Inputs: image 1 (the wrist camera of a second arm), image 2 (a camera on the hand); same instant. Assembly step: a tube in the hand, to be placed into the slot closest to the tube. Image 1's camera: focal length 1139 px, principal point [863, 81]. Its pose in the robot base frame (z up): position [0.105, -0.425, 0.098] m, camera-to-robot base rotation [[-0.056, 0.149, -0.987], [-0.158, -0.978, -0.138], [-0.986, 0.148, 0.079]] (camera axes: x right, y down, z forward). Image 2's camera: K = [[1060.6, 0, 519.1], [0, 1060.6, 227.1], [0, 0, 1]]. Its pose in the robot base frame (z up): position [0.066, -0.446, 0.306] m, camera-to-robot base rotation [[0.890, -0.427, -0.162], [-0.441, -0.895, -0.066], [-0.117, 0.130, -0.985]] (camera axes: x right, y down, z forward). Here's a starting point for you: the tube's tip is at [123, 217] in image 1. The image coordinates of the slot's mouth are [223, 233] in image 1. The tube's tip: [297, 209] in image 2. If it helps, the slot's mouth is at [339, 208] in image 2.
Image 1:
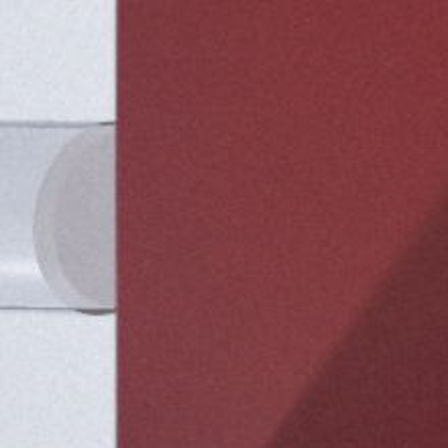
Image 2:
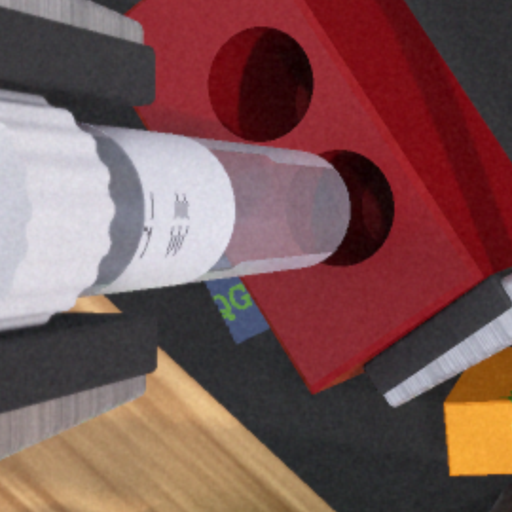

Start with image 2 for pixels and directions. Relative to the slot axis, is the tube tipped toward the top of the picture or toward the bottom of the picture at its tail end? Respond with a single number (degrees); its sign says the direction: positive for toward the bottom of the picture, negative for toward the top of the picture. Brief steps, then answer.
Leading end at [297, 209]
50 mm back along its center line: [65, 210]
If it were straight, that would be at [57, 216]
The difference has a component of 6.1 px toward the top of the picture
At about 11.06 px/mm, that's 6.1 / 11.06 = 0.6 mm
Its tail end leans asin(0.6 / 50) = 1° that way, so its leading end points toward the bottom of the picture
Final answer: -1
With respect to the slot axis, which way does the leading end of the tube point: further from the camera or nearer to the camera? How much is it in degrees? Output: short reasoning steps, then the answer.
If it were straight, the tube would be seen about 25° from end-on
It's seen about 24° from end-on
Its tail end leans 25 - 24 = 1° nearer to the camera, so its leading end points further from the camera
Final answer: 1 degree further
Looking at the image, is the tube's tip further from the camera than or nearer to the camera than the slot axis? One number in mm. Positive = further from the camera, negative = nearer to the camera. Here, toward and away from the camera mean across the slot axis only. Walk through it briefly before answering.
Image 2: leading end at [297, 209], slot at [339, 208]
Image 1: leading end at [123, 217], slot at [223, 233]
Let g be the gap along the axis, d the offset away from image 2's camera, and s the offset downward in image 2
s ≈ 0.0 mm
In image 2 it looks 5.5 mm out along the axis: 0.39 g + 0.92 d = 5.5
In image 1 it looks 7.3 mm out along the axis: 0.81 g - 0.44 d - 0.38 s = 7.3
Solving: g = 10.0 mm, d = 1.8 mm
Final answer: 1.8
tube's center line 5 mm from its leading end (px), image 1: [67, 216]
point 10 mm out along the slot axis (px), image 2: [309, 209]
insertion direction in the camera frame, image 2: [0.23, -0.03, 0.97]
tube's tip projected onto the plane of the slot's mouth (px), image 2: [327, 208]
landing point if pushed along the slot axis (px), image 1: [235, 219]
